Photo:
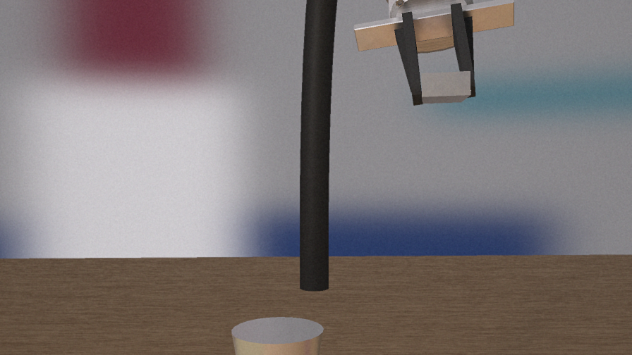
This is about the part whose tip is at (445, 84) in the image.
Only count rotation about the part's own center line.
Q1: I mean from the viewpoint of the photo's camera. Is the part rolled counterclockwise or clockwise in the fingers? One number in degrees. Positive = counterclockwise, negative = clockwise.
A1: -6

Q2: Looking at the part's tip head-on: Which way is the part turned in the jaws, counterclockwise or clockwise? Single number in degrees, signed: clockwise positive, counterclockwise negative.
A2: 6

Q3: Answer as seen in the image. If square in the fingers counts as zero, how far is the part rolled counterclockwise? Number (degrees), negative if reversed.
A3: -6
